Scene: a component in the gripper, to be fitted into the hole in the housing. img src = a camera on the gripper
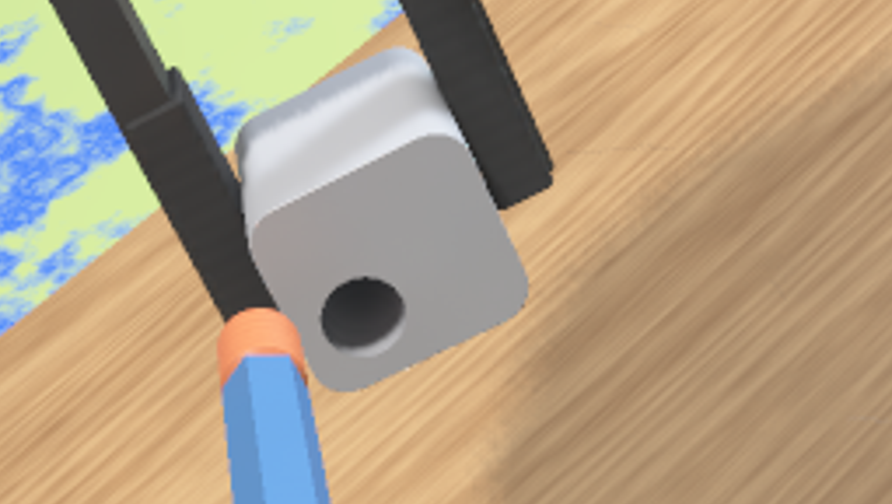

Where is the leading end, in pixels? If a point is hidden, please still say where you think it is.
[258, 344]
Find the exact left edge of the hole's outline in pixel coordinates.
[321, 326]
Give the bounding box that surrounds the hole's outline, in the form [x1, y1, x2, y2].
[320, 277, 406, 357]
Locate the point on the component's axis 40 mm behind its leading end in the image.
[280, 491]
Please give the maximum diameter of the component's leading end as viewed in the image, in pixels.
67 px
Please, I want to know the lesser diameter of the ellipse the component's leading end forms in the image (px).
62 px
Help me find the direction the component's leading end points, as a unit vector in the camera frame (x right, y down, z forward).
[-0.01, -0.46, 0.89]
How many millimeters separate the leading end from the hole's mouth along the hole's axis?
9.8 mm
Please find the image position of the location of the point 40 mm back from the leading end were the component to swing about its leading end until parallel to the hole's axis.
[279, 491]
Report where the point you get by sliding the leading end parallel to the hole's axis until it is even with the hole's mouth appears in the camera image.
[254, 314]
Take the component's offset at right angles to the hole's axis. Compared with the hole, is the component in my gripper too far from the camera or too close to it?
It's too close to the camera.
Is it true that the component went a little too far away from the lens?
No
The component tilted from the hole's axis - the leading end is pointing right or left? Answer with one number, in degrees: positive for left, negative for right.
0
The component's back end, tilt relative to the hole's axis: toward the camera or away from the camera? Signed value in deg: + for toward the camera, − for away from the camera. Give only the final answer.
0
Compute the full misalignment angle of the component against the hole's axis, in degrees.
0°
